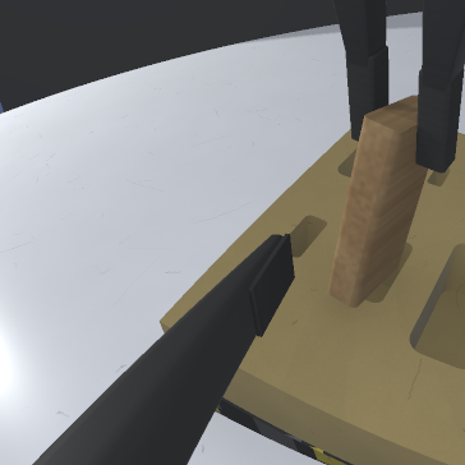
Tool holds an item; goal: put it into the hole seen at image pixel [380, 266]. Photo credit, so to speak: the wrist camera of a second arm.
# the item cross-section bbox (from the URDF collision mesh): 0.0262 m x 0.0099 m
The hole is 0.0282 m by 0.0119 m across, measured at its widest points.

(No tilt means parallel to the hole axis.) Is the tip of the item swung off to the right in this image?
No.
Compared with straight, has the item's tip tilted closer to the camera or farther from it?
Closer to the camera.
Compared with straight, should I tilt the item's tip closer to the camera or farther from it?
Farther from the camera.
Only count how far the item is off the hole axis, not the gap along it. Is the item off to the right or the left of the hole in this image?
The left
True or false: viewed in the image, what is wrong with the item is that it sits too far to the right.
False
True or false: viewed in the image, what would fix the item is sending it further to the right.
True
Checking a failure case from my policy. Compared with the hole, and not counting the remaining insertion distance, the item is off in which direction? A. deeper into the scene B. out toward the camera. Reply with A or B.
B
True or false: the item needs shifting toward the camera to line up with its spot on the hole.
False
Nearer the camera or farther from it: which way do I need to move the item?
Farther from it.
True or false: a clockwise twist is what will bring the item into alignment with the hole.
False
